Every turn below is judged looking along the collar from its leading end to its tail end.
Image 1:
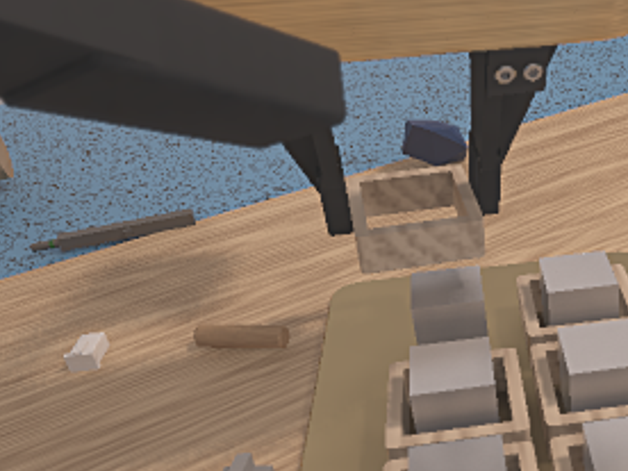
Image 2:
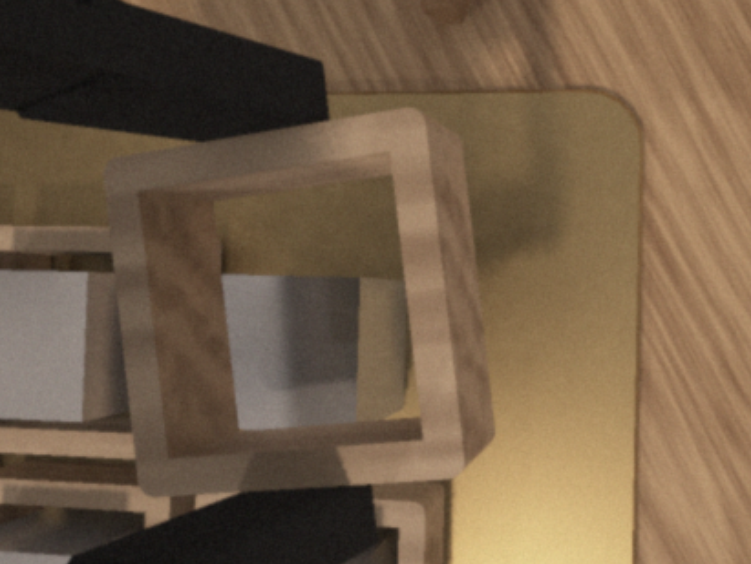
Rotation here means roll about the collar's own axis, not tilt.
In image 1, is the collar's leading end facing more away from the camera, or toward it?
away

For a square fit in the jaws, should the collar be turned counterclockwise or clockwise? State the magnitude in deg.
0°

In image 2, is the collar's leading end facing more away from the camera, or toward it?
away
